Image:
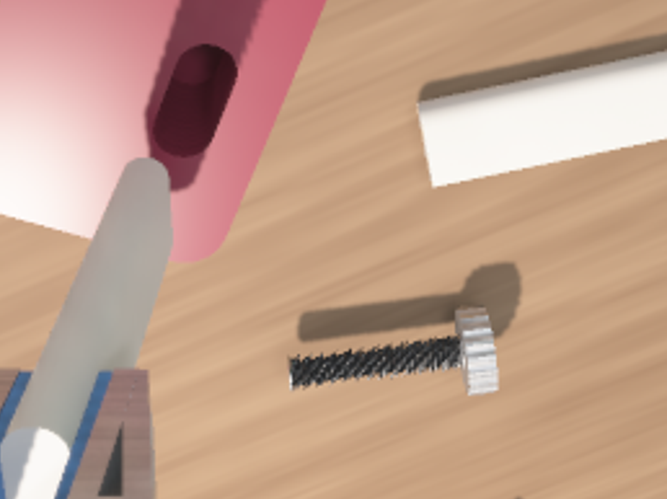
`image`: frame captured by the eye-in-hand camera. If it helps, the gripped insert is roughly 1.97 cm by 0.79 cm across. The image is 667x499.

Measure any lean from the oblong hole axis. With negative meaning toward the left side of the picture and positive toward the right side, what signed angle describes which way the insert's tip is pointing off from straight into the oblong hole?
+6°

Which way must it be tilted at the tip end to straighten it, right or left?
left

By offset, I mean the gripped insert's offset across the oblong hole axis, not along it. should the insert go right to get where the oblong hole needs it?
yes

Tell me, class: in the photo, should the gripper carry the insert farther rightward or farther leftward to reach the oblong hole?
It should carry it farther rightward.

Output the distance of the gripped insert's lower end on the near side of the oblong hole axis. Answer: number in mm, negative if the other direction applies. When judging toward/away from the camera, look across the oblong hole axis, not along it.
-16

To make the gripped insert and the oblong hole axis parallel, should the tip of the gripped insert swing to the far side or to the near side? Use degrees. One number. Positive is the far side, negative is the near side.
-1

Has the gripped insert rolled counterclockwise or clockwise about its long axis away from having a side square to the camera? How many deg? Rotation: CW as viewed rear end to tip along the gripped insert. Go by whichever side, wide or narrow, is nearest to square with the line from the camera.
Counterclockwise, 22°

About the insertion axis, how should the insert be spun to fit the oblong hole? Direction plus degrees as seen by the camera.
CW 23°

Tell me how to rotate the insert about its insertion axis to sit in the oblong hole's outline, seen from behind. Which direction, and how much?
Clockwise, 23 degrees
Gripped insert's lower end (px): (147, 209)
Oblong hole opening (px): (194, 101)
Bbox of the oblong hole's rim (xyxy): [153, 44, 237, 157]
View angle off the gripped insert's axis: 32°
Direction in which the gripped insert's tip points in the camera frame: [0.00, -0.35, 0.93]
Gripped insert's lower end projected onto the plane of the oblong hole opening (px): (152, 178)
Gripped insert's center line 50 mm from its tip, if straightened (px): (113, 421)
